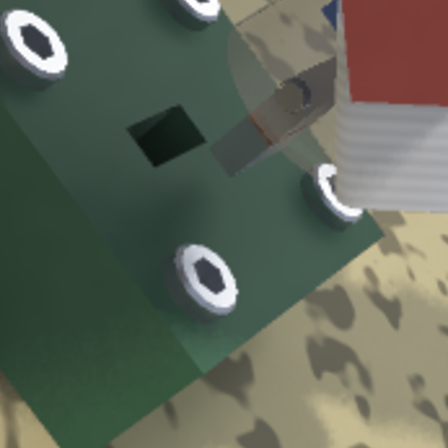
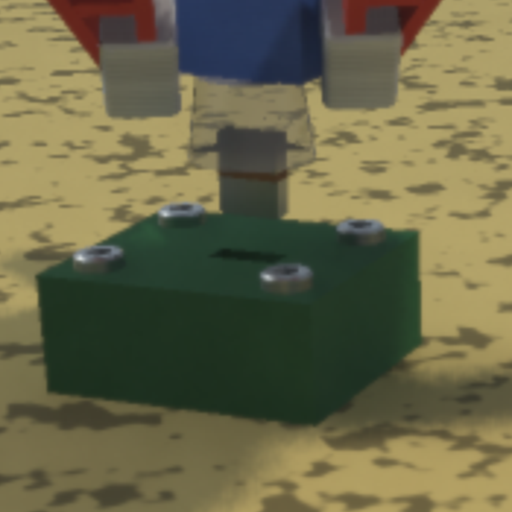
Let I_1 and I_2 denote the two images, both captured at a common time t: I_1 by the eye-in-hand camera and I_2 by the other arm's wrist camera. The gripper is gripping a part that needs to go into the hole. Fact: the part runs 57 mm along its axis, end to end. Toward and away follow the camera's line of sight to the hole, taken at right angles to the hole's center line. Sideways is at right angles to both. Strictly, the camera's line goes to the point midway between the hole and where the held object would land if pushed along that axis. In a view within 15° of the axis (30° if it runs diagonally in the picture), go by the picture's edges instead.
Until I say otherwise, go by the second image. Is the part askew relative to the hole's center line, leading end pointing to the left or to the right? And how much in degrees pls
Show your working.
Leading end at [254, 213]
20 mm back along its center line: [247, 47]
If it were straight, that would be at [244, 47]
The difference has a component of 2.9 px to the right
At about 8.51 px/mm, that's 2.9 / 8.51 = 0.3 mm
Its tail end leans asin(0.3 / 20) = 1° that way, so its leading end points to the left
=> left, 1°

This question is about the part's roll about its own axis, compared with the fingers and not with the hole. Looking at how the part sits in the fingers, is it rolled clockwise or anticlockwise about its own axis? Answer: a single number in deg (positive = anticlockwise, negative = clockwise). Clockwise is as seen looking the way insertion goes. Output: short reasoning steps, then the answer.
Across its leading end, its midline runs from [225, 210] to [283, 217]
Square in the fingers, that would run from [221, 214] to [286, 212]
So it's rolled about 29° clockwise
=> -29

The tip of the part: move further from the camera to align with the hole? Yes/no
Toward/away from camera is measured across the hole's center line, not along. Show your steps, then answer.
The second image: leading end at [254, 213], hole at [247, 255]
The first image: leading end at [242, 151], hole at [167, 135]
Let g be the gap along the axis, d the offset away from the second image's camera, and s the offset to the right in the second image
s ≈ 1.1 mm
In the second image it looks 5.0 mm out along the axis: 0.96 g + 0.27 d = 5.0
In the first image it looks 4.6 mm across the axis (down is positive): 0.94 d + 0.34 s = 4.6
Solving: g = 3.9 mm, d = 4.5 mm
=> no

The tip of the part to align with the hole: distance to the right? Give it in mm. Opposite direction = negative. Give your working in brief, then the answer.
Leading end at [254, 213], hole at [247, 255]
Gap along the axis ≈ 4.0 mm
Pushed straight in, it lands at [256, 245]
Its miss has a component of 9.0 px to the right
Scale that way ≈ 8.25 px/mm
Offset = 9.0 / 8.25 = 1.1 mm
=> -1.1

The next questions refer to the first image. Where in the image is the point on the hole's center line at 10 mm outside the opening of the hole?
[254, 62]

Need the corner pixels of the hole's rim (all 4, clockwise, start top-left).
[125, 128], [179, 103], [207, 141], [154, 168]

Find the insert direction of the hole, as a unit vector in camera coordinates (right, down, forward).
[-0.74, 0.48, 0.48]

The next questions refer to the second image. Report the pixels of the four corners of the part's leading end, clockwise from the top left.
[220, 213], [230, 207], [288, 214], [278, 220]

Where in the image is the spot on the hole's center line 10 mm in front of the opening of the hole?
[242, 174]

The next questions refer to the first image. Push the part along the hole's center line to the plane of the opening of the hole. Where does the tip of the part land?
[208, 178]
